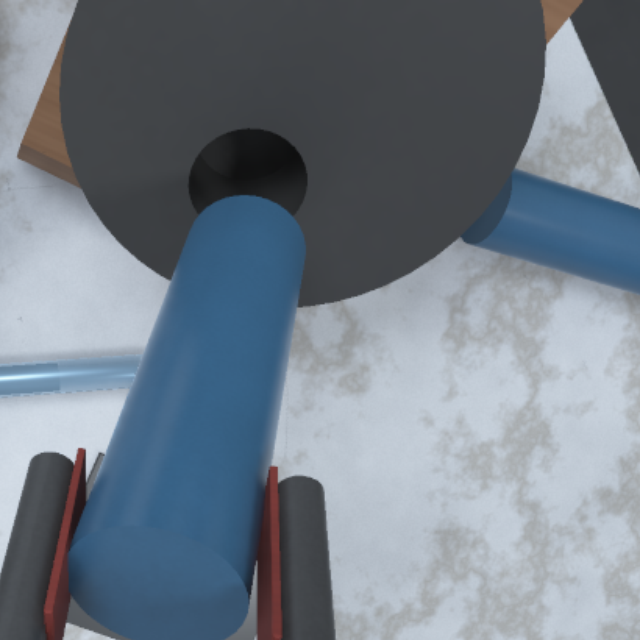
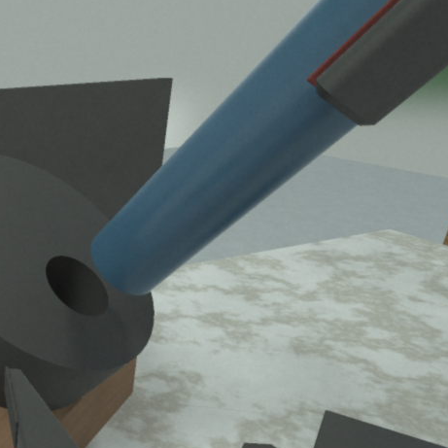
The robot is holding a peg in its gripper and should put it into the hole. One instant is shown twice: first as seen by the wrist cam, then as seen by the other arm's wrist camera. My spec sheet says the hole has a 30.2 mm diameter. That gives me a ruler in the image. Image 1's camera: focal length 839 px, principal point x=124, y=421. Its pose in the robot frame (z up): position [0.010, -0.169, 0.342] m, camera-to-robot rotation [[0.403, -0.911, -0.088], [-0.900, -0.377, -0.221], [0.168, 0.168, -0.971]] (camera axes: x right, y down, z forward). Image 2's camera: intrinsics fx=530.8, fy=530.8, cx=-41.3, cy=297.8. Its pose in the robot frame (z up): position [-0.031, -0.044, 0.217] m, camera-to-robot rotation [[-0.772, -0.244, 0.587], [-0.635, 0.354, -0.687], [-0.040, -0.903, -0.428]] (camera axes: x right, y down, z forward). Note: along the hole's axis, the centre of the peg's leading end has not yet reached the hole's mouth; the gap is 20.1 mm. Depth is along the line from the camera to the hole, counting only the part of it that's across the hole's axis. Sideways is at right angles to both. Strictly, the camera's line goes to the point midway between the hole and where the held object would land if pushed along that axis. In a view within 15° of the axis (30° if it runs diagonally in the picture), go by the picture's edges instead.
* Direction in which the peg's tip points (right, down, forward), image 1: [0.24, -0.64, 0.73]
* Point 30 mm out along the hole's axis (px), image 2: x=126, y=236
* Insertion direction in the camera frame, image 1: [0.11, -0.69, 0.72]
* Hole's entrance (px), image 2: x=77, y=285
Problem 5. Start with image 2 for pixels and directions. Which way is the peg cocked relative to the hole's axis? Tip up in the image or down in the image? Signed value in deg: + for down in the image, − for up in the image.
0
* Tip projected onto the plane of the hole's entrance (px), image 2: x=91, y=293
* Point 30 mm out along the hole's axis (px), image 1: x=246, y=248
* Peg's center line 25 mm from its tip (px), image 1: x=230, y=306
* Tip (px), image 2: x=123, y=262
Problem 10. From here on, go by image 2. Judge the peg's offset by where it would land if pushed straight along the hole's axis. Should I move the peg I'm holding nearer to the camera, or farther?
I should move it nearer.
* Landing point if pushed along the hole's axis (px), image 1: x=246, y=209
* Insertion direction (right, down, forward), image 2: [-0.43, 0.57, 0.70]
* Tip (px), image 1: x=245, y=250
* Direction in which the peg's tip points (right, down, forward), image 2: [-0.36, 0.50, 0.79]
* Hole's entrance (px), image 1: x=247, y=185
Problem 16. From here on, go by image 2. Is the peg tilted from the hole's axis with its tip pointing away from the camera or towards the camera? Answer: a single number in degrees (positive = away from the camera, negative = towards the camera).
+8
